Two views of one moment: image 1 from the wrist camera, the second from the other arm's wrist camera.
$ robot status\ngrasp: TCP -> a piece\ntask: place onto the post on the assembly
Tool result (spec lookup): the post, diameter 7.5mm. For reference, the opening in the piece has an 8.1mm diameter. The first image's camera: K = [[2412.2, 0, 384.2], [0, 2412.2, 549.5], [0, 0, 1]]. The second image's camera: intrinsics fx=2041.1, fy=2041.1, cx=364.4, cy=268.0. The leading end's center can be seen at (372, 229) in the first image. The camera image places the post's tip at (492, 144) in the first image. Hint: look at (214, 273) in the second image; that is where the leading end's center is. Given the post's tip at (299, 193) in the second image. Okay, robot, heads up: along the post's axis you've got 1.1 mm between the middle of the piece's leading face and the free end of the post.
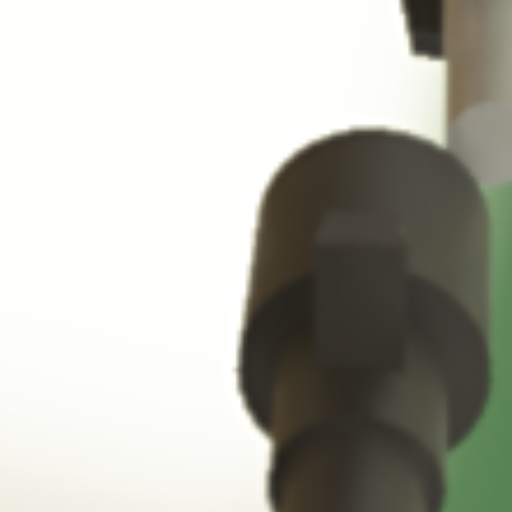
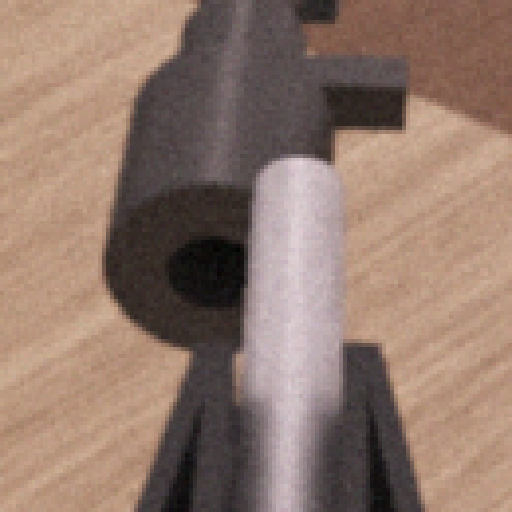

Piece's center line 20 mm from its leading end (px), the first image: (363, 367)
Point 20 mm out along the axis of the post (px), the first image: (497, 284)
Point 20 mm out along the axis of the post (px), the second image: (304, 55)
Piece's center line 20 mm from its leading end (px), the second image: (232, 136)
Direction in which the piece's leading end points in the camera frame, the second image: [-0.03, 0.63, -0.77]
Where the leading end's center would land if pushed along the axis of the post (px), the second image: (213, 281)
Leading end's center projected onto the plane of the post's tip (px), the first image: (372, 222)
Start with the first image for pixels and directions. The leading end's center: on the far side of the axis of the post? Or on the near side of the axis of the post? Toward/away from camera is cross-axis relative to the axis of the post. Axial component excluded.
Far side
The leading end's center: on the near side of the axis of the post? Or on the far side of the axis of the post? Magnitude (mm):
Far side, 7 mm
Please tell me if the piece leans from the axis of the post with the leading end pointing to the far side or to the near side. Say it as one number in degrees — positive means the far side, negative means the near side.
+1
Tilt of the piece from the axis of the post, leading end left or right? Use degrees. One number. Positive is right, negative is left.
+1
